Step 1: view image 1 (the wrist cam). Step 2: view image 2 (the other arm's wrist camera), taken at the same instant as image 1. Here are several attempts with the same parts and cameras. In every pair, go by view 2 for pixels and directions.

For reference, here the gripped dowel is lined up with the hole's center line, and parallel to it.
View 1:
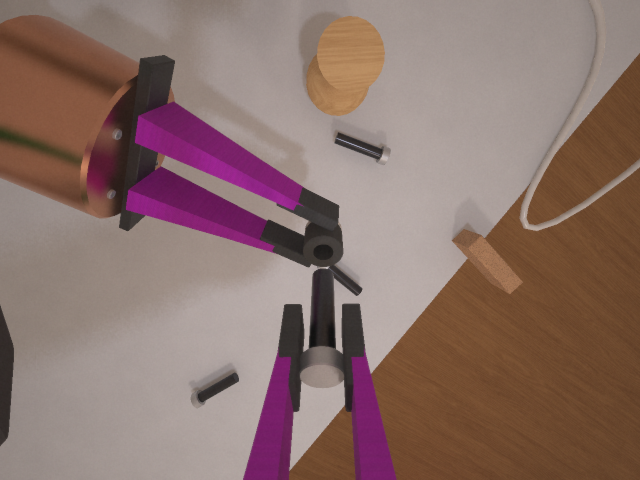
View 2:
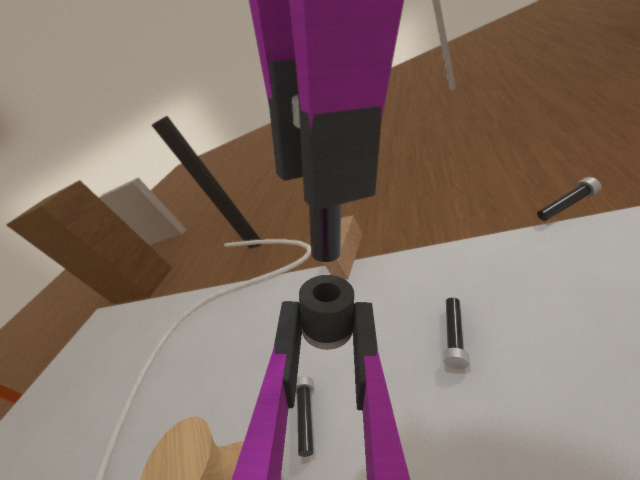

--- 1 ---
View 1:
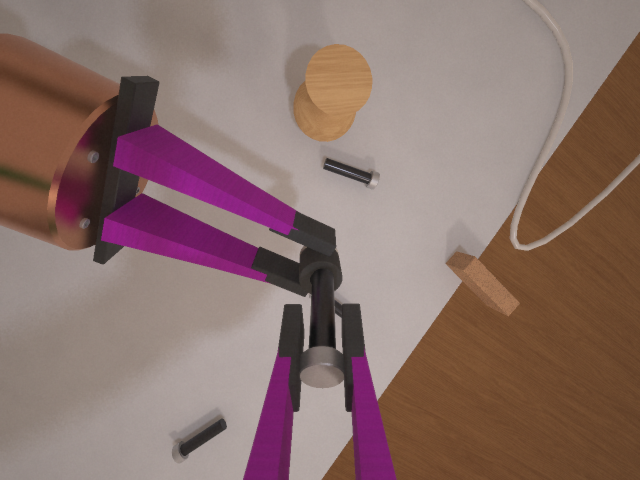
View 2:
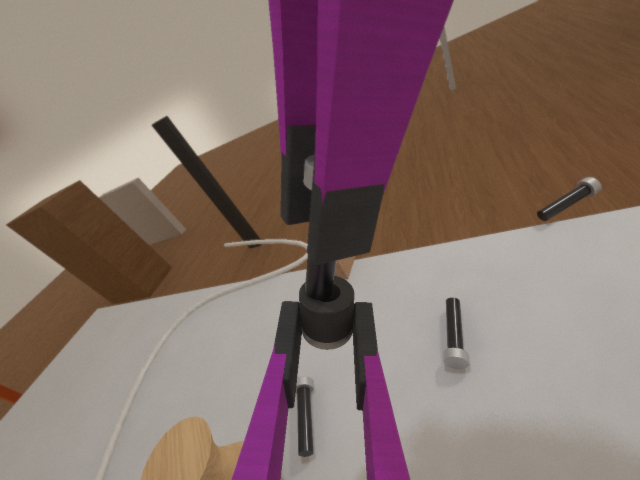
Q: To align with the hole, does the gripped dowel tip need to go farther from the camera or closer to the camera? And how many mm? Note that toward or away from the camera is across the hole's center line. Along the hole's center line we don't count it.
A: 0 mm

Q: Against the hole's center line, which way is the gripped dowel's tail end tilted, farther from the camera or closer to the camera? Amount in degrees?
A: 1° closer

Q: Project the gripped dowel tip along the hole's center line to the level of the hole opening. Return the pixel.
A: x=318, y=292

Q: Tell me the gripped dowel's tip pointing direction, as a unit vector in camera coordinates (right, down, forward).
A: [-0.09, 0.83, 0.56]
